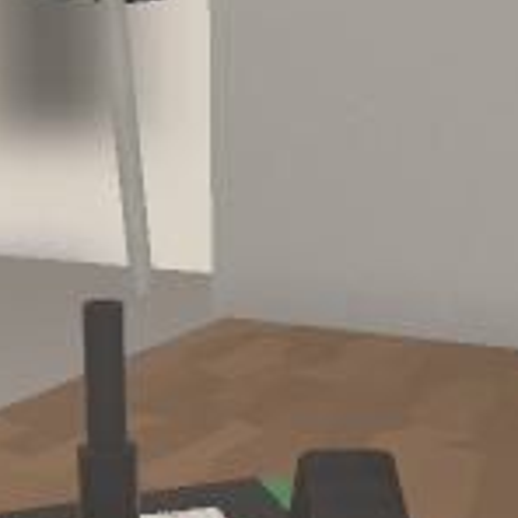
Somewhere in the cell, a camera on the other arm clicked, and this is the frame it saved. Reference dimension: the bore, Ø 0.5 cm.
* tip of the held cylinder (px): (143, 299)
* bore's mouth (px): (102, 302)
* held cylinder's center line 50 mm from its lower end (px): (115, 31)
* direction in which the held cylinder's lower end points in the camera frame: [0.10, 0.96, 0.25]
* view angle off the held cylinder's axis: 75 degrees
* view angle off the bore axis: 78 degrees
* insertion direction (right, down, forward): [0.03, 0.98, 0.19]
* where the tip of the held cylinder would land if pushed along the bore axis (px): (143, 300)
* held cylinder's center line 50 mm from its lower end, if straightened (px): (137, 30)

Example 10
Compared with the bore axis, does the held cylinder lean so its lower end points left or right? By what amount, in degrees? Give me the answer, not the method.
right, 5 degrees

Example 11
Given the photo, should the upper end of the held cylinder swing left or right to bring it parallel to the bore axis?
right

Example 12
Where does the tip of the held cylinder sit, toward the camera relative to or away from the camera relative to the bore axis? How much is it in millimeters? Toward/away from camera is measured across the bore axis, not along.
Hard to tell from this view: probably between 8.0 mm toward and 6.0 mm away. I'd look again from closer, or from another side.

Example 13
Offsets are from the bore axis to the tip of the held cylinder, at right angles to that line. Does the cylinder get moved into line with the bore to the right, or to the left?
left

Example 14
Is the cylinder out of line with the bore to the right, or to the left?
right

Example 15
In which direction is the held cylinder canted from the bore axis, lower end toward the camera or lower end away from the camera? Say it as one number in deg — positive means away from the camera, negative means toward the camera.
+4
